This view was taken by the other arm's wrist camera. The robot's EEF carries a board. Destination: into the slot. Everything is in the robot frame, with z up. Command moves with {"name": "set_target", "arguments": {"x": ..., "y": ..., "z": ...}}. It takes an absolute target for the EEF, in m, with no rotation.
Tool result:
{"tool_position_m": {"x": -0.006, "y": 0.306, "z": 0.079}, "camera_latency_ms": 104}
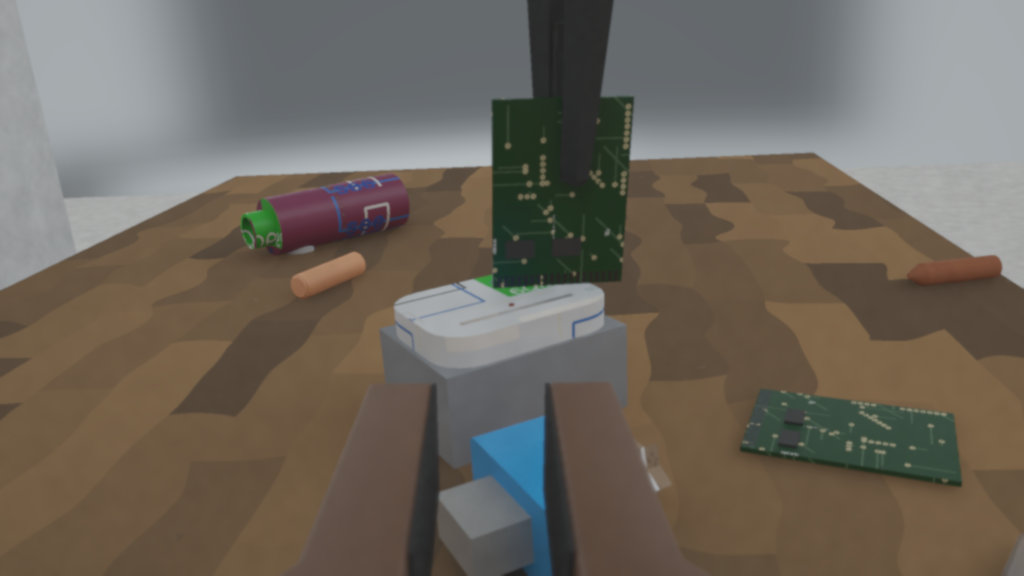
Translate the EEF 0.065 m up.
{"name": "set_target", "arguments": {"x": -0.006, "y": 0.306, "z": 0.144}}
